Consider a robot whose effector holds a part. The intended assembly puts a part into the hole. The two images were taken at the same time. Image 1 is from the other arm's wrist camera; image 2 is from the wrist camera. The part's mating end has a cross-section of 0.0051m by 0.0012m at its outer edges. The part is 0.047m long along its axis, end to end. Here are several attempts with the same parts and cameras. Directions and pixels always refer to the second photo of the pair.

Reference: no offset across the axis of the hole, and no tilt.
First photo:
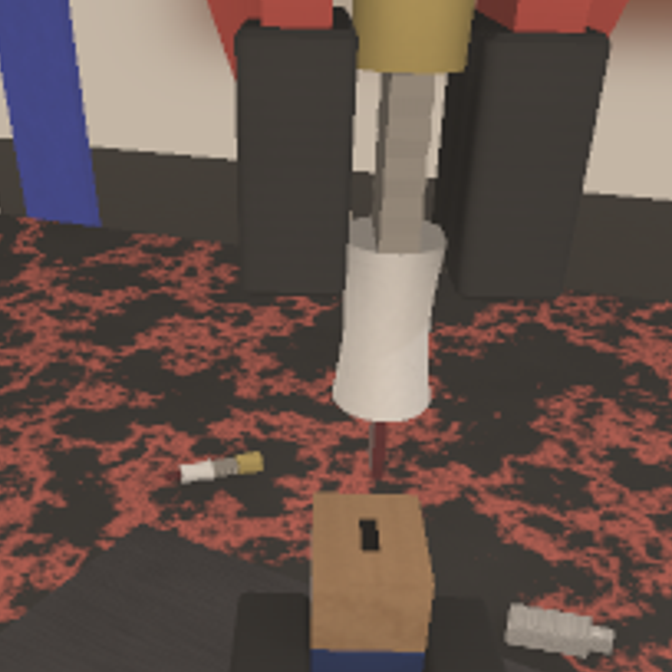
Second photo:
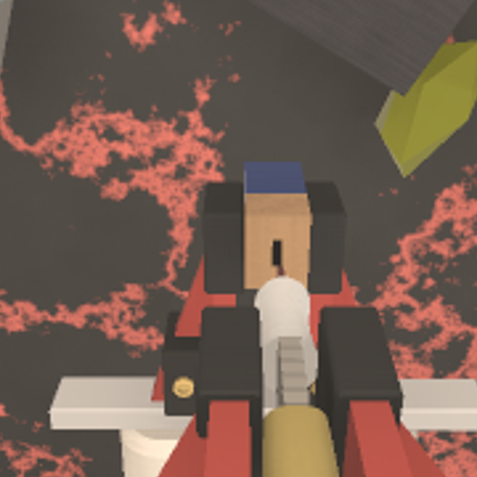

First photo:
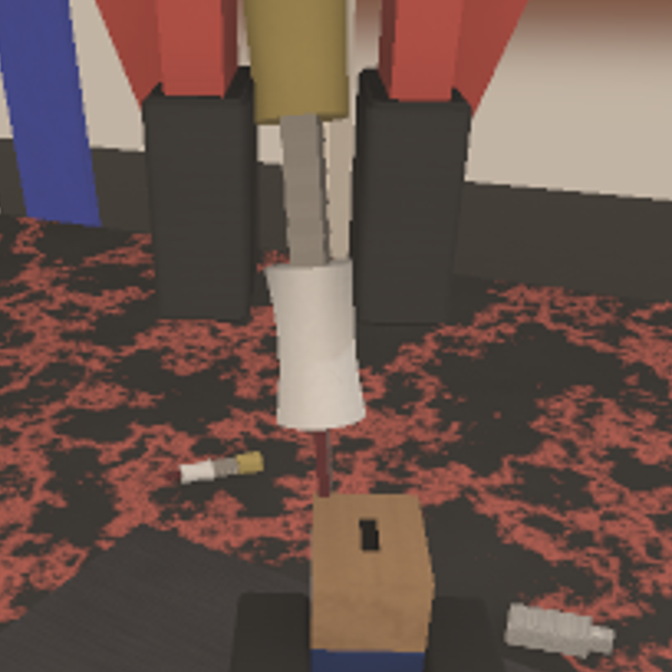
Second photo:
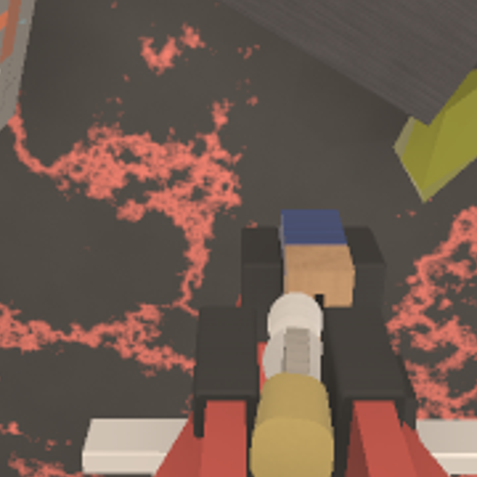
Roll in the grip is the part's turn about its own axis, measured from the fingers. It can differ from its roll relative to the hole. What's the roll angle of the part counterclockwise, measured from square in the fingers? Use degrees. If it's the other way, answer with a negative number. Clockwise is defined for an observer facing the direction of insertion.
-4.8
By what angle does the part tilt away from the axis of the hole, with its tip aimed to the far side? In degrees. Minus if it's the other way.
15.9

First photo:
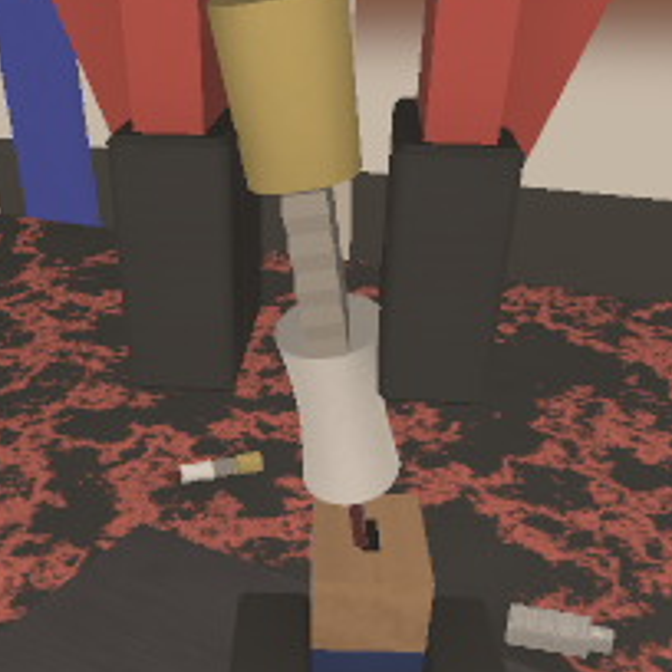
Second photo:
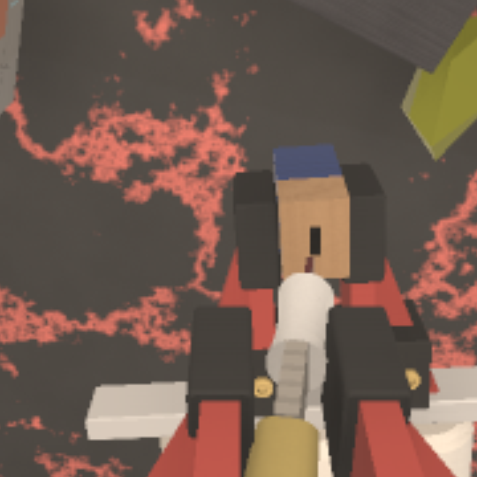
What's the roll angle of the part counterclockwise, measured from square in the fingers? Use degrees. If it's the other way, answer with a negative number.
3.1
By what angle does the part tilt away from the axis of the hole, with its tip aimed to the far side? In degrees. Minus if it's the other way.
-4.7
